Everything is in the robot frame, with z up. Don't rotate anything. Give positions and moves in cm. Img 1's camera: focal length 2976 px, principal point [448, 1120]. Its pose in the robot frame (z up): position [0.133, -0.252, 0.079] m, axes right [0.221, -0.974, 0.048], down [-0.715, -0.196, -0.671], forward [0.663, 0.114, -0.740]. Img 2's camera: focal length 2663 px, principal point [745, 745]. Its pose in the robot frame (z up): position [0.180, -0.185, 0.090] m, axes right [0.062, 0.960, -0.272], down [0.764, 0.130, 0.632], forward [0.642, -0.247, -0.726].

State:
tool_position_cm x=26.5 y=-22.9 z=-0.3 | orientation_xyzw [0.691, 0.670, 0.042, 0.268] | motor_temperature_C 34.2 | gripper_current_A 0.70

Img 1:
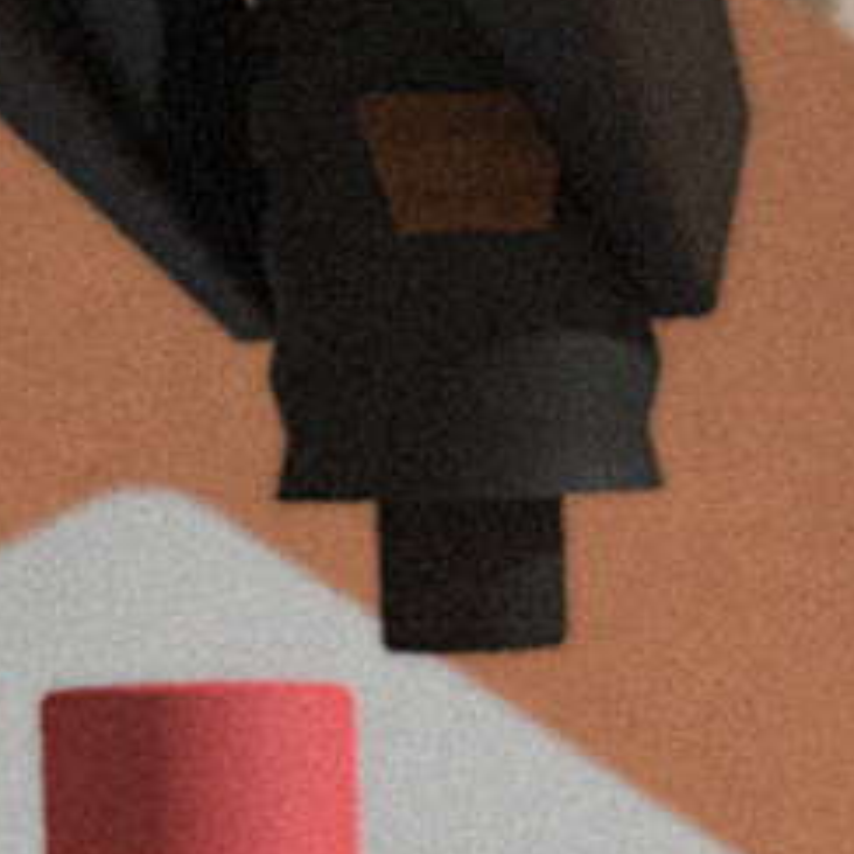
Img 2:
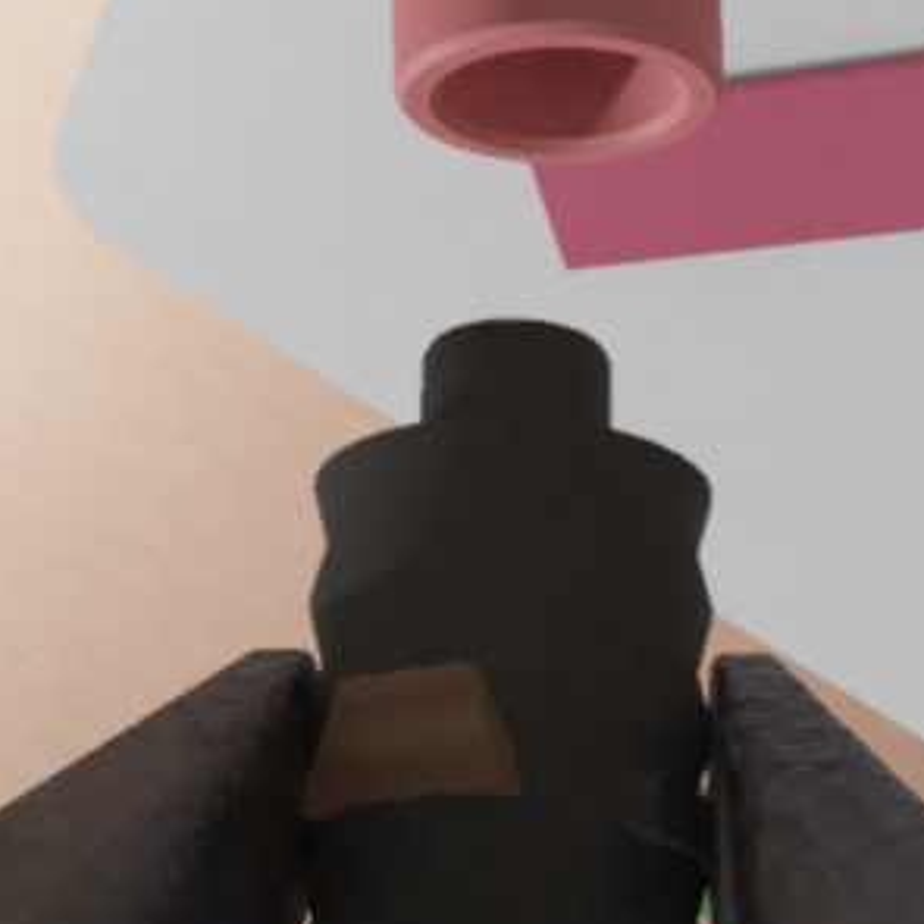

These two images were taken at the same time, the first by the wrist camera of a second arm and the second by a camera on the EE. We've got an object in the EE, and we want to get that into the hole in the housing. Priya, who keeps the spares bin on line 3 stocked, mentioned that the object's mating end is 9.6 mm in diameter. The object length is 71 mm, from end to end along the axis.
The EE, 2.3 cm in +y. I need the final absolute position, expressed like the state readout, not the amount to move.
x=26.5 y=-20.6 z=-0.3

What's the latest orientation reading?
[0.691, 0.670, 0.042, 0.268]
